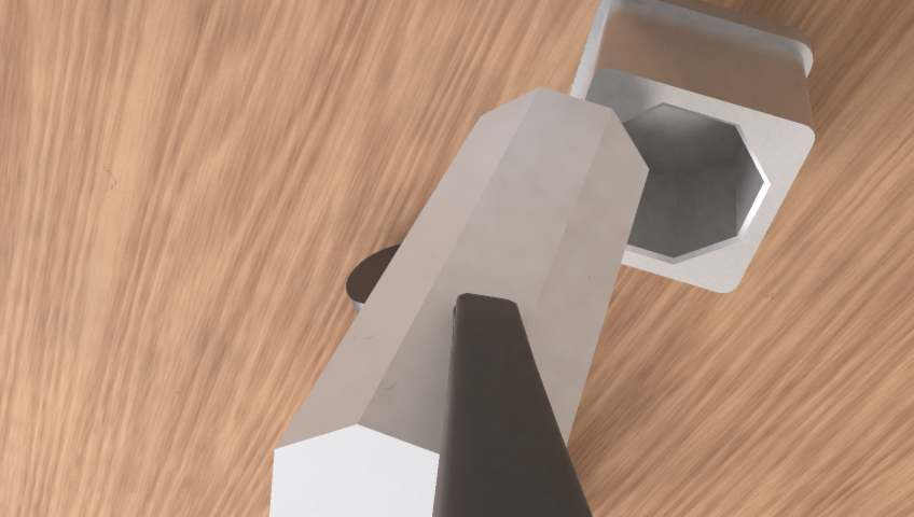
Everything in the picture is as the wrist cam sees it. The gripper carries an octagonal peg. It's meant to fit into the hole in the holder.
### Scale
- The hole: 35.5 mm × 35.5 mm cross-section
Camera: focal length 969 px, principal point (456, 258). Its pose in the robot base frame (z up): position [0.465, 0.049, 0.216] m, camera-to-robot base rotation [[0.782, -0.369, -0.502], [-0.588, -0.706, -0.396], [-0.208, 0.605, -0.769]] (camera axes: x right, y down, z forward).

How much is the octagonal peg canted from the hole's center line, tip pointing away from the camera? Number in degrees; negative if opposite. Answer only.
1.3
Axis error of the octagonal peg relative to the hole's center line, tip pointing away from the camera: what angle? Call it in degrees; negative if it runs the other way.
1.3
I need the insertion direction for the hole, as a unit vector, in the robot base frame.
[0.00, 0.00, -1.00]
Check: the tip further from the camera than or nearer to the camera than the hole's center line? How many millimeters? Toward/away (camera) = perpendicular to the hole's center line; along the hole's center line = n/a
nearer, 8.1 mm
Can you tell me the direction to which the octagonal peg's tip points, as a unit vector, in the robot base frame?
[0.06, -0.08, -1.00]
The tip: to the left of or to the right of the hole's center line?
left
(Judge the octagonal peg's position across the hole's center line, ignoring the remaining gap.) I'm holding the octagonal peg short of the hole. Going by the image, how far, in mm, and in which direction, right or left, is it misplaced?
23.2 mm, left
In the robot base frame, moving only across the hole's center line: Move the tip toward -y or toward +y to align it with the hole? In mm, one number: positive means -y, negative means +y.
20.8
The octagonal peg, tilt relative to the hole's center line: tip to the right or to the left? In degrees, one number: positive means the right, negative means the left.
5.6
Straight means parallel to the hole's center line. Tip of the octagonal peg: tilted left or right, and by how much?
Right by 5.6°
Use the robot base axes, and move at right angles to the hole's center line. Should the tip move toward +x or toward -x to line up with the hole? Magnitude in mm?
+x, 13.1 mm
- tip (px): (555, 172)
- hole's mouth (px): (669, 188)
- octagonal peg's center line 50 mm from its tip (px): (485, 329)
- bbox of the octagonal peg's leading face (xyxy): [469, 90, 645, 245]
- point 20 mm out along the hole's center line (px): (664, 244)
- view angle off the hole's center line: 33.3°
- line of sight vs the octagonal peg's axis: 33.0°
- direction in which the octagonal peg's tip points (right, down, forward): [0.30, -0.57, 0.76]
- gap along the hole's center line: 12.3 mm
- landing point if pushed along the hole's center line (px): (563, 140)
